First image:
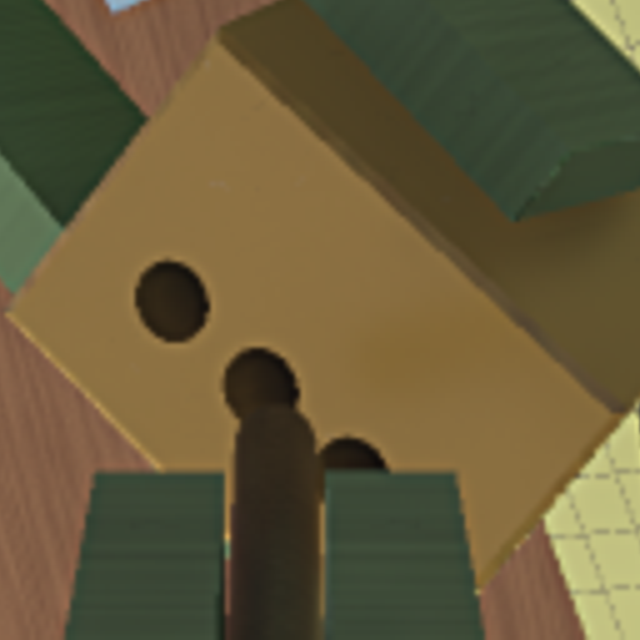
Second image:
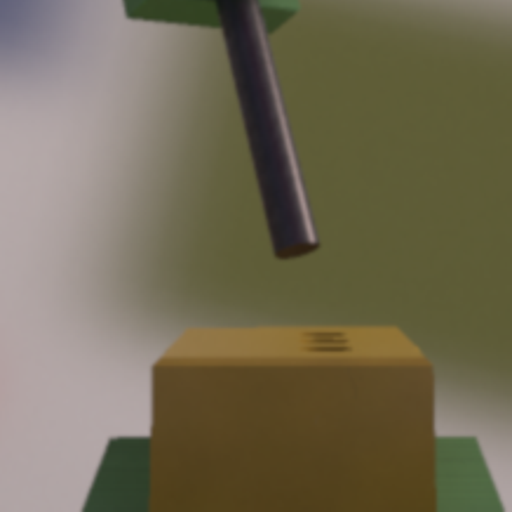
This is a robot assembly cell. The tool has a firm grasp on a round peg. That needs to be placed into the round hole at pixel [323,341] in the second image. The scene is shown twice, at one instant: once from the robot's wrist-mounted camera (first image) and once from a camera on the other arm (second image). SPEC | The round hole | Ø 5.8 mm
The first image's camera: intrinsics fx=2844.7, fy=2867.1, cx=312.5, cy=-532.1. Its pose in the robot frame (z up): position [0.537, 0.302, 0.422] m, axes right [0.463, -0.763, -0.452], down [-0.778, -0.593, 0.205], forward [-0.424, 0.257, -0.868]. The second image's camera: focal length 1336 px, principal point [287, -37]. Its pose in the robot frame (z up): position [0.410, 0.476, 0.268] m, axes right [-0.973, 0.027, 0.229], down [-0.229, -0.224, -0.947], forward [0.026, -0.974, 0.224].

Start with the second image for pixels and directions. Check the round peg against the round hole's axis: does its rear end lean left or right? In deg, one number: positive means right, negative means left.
-13.4
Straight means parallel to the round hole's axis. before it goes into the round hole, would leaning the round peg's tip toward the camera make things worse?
yes
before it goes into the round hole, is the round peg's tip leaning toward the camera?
yes
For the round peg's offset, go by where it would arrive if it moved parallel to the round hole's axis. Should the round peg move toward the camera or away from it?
toward
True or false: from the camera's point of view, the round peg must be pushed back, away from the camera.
False
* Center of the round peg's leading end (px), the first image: [275, 446]
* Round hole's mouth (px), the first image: [260, 389]
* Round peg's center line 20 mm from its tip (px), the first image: [275, 560]
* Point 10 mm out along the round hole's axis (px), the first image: [204, 433]
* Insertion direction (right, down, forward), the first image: [0.36, 0.01, 0.93]
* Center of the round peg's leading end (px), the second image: [297, 250]
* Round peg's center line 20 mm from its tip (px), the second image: [260, 96]
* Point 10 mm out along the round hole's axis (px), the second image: [323, 250]
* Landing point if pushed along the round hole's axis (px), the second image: [297, 338]
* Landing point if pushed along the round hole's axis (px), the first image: [328, 401]
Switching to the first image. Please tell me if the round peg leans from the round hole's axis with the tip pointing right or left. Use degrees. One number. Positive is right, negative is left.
-22.0
